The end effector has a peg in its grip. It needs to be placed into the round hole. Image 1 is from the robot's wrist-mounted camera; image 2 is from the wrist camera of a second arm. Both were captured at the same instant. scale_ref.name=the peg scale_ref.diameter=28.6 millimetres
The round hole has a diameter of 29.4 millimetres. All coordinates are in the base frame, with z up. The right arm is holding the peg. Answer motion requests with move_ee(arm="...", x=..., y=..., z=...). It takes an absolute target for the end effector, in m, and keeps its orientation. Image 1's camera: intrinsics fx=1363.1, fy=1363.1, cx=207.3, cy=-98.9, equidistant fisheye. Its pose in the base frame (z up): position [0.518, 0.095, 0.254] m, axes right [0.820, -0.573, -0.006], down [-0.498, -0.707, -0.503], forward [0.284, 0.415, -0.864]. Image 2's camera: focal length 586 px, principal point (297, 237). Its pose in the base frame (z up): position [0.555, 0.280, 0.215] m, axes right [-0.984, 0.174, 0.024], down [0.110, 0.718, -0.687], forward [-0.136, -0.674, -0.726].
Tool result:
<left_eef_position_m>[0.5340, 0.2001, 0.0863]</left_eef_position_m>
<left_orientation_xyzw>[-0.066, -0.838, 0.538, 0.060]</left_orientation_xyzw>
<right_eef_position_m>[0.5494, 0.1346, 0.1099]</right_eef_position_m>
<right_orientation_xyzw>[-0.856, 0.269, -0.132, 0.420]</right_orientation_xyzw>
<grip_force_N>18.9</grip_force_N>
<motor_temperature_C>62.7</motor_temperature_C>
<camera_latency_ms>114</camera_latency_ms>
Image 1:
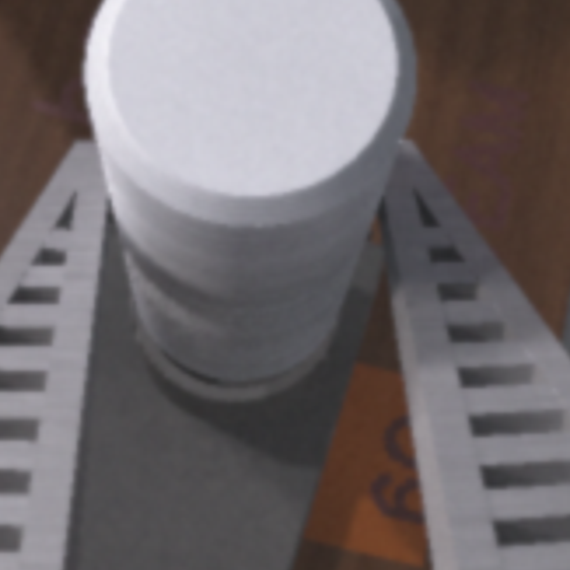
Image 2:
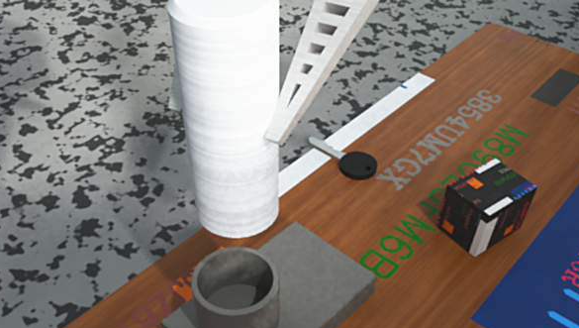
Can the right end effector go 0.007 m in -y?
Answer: move_ee(arm="right", x=0.5494, y=0.1276, z=0.1099)
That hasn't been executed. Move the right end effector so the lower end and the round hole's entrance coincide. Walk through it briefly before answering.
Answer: Now at [0.5494, 0.1346, 0.1099]
Move by [0.0030, 0.0041, -0.0313]
x: 0.5494 + 0.0030 = 0.5524
y: 0.1346 + 0.0041 = 0.1387
z: 0.1099 - 0.0313 = 0.0786
Answer: move_ee(arm="right", x=0.5524, y=0.1387, z=0.0786)
